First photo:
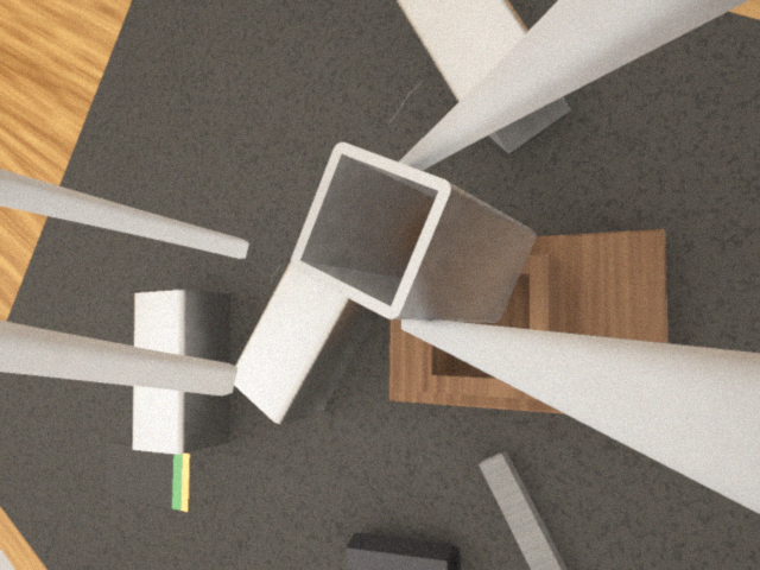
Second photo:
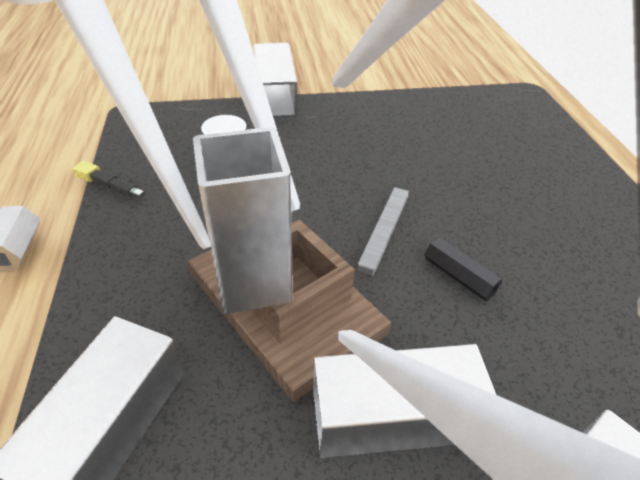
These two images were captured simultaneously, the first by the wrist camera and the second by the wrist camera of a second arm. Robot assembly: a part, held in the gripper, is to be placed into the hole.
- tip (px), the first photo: (474, 260)
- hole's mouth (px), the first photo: (478, 326)
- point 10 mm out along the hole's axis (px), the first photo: (467, 325)
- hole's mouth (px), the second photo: (290, 262)
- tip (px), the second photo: (253, 281)
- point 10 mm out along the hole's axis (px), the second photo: (289, 247)
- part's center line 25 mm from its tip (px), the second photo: (249, 241)
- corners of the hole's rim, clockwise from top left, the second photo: (242, 258), (297, 229), (337, 267), (282, 300)
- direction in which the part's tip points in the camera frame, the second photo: [-0.02, 0.71, 0.71]
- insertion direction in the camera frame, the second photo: [-0.02, 0.71, 0.71]
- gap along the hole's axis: 1.9 mm
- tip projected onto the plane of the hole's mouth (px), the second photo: (254, 284)
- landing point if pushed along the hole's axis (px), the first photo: (476, 261)
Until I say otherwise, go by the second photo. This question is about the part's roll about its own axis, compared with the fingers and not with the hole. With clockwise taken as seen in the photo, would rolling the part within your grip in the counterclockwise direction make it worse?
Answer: No
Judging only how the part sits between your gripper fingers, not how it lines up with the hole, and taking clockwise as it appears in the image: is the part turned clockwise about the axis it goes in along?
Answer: Yes
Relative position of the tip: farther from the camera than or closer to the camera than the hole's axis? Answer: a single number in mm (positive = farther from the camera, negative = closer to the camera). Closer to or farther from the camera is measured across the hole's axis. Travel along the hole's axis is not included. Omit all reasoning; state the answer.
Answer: -11.3
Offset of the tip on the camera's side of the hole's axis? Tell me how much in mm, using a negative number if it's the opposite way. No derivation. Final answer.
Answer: 11.3
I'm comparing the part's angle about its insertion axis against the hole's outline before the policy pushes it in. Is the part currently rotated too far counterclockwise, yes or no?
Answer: No.
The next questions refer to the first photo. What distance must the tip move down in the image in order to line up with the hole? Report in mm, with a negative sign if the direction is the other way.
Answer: 19.8
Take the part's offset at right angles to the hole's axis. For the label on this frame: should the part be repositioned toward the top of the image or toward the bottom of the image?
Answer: Bottom
